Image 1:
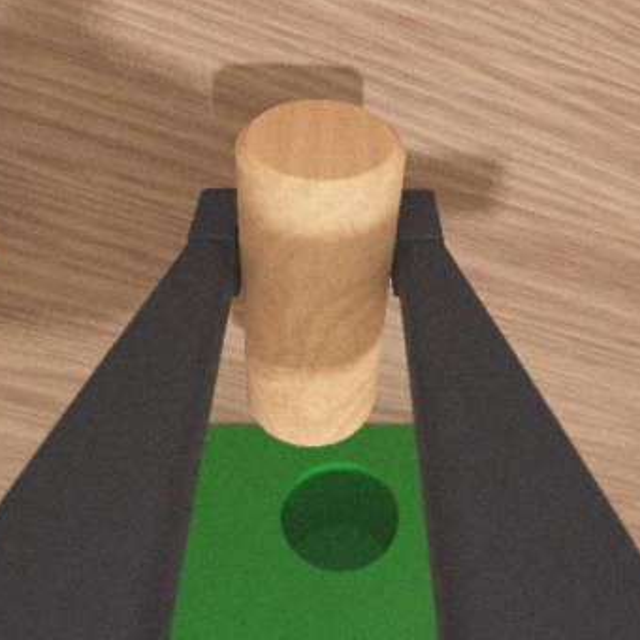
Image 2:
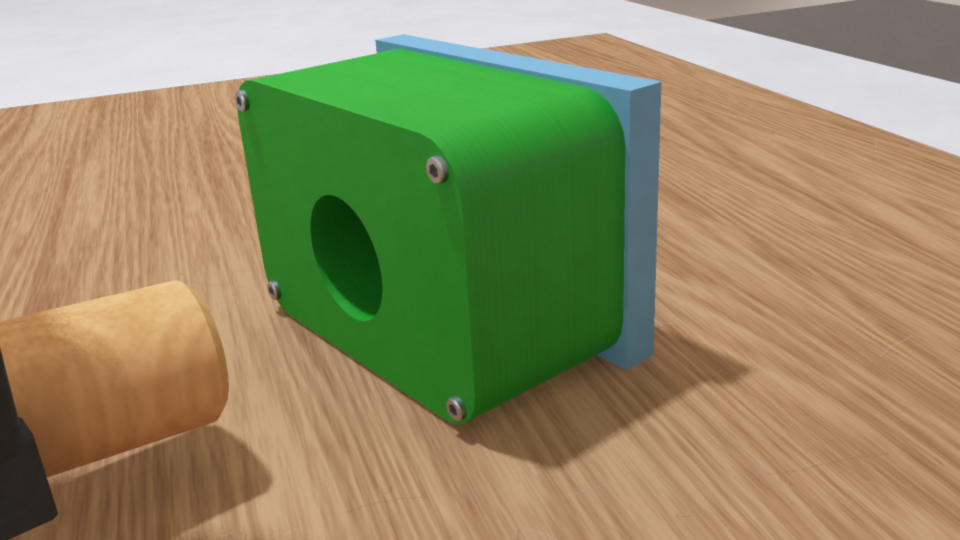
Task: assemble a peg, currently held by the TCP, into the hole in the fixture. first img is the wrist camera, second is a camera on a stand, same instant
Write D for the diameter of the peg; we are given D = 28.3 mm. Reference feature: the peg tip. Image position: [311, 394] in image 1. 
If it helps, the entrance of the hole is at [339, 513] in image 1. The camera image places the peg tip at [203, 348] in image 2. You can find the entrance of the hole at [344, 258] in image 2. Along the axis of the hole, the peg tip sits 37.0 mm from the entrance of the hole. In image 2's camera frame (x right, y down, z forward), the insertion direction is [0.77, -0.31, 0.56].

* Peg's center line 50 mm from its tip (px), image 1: [317, 222]
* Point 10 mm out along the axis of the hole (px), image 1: [340, 488]
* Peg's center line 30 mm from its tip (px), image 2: [37, 395]
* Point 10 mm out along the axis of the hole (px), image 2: [304, 272]
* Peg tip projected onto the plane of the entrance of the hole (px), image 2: [363, 288]
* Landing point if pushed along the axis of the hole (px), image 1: [313, 494]

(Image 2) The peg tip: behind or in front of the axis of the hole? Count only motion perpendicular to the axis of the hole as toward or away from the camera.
In front

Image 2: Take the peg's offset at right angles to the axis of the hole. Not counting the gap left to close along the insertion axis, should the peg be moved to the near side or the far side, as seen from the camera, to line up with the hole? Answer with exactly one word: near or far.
far

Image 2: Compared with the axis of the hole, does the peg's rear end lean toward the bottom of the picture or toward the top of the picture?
Up

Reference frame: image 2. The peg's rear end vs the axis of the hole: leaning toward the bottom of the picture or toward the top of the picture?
Up

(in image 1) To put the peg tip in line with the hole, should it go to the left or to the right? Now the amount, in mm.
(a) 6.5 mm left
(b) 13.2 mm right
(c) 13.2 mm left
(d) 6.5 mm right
d

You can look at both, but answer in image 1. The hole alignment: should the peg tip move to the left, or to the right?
Right
